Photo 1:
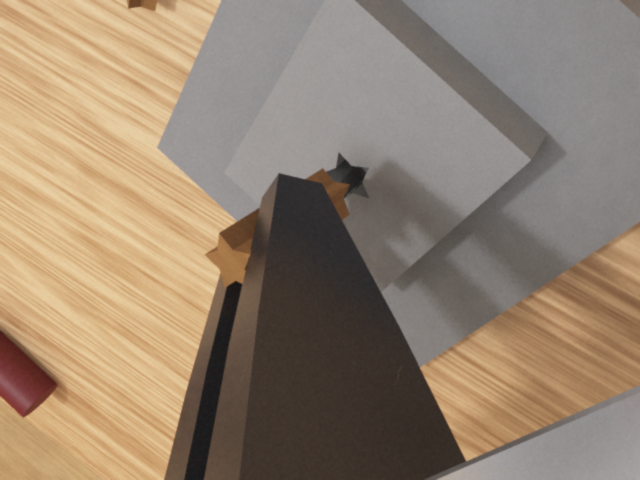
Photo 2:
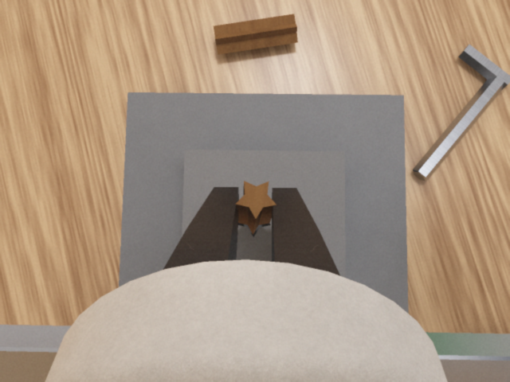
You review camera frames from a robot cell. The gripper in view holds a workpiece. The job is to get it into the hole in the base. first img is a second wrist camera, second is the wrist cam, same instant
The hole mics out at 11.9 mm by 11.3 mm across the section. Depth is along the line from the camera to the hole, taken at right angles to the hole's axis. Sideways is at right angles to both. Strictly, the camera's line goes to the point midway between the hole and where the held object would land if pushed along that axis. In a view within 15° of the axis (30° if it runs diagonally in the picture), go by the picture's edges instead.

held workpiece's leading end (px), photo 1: (330, 194)
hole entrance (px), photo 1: (347, 178)
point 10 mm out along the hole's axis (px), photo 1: (324, 200)
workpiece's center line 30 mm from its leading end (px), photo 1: (236, 259)
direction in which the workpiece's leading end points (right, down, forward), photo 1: [0.54, -0.42, 0.73]
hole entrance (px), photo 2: (253, 219)
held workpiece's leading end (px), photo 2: (253, 217)
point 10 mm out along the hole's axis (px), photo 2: (253, 217)
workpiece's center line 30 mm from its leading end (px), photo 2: (255, 199)
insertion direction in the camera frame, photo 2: [0.01, 0.12, 0.99]
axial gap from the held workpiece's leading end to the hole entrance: 7 mm
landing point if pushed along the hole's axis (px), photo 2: (253, 218)
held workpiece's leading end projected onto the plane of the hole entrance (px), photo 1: (346, 178)
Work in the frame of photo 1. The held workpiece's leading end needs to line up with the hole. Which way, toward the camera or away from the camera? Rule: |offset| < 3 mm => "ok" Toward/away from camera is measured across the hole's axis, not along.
ok
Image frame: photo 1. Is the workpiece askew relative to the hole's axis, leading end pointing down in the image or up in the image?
down
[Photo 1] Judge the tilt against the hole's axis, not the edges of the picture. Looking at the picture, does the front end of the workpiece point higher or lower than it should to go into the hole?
lower
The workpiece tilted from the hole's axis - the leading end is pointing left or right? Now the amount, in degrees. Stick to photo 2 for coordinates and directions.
left, 2°
